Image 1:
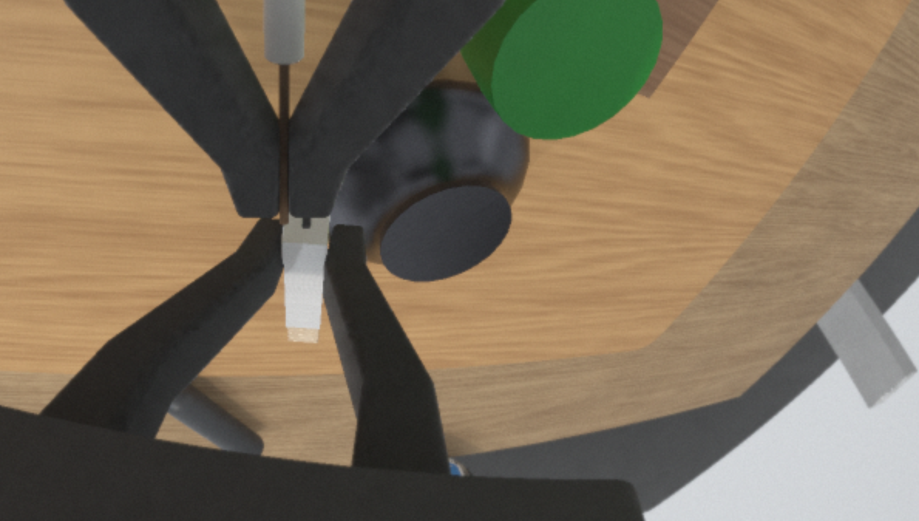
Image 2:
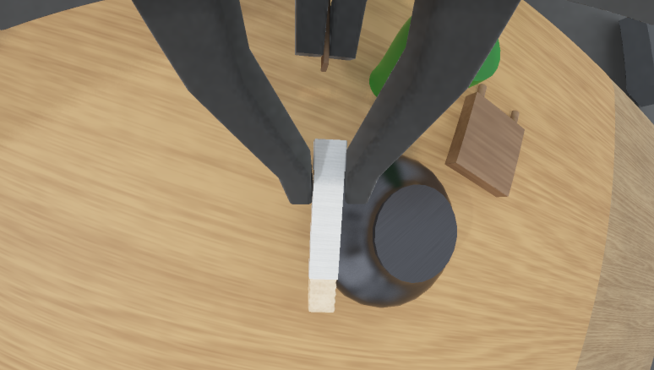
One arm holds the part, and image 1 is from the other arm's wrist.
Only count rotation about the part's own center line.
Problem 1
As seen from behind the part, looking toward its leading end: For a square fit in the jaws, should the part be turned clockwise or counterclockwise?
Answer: Counterclockwise
